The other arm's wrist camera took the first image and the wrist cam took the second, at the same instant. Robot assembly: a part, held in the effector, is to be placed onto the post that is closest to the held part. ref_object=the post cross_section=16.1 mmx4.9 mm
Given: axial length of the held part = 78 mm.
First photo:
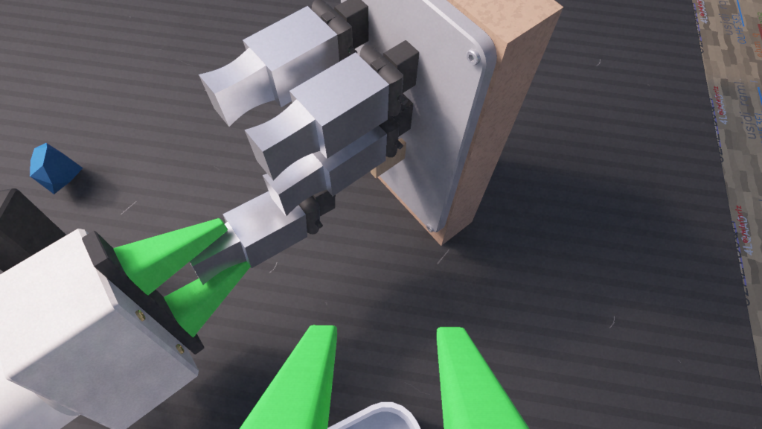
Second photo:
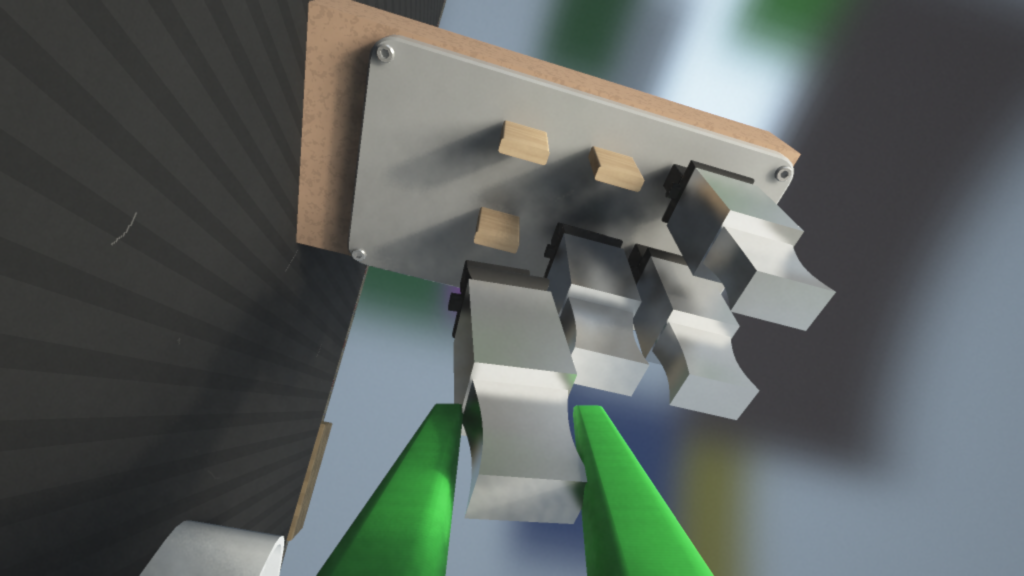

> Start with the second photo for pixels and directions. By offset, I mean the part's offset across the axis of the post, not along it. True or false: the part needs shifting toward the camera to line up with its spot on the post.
False

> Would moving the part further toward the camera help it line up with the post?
No

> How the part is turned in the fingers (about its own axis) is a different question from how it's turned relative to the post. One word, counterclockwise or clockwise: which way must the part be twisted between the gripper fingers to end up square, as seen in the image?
counterclockwise

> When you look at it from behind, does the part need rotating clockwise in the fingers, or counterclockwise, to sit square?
counterclockwise

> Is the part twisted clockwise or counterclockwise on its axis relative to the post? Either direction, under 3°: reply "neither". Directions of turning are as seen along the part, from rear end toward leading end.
neither

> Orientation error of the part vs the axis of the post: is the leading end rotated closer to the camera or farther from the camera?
farther

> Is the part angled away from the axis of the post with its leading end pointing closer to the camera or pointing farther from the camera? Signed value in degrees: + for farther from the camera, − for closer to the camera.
+2

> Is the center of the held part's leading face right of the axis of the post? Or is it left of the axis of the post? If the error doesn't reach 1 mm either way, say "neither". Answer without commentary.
neither

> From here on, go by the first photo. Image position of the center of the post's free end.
(373, 168)

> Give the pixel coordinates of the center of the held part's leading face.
(330, 192)

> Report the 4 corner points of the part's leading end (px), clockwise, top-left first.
(325, 174), (335, 187), (335, 208), (326, 196)

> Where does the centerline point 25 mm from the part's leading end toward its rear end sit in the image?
(290, 213)

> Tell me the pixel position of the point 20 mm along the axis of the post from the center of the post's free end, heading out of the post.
(344, 188)

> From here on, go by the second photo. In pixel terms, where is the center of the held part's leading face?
(494, 277)

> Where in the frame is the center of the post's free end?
(496, 242)

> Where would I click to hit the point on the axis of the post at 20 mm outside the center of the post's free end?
(493, 271)

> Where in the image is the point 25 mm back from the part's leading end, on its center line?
(502, 325)

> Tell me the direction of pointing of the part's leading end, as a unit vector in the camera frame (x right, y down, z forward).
[-0.11, -0.53, 0.84]

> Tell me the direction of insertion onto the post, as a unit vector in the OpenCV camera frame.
[0.02, -0.55, 0.83]

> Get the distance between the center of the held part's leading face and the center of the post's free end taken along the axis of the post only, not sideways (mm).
27.2

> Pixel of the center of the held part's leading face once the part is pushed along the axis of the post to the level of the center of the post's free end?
(498, 236)

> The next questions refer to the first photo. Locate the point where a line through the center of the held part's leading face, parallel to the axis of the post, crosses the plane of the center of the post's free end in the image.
(370, 165)

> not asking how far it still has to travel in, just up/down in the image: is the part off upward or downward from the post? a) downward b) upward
b

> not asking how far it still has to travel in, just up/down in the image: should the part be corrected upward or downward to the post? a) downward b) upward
a
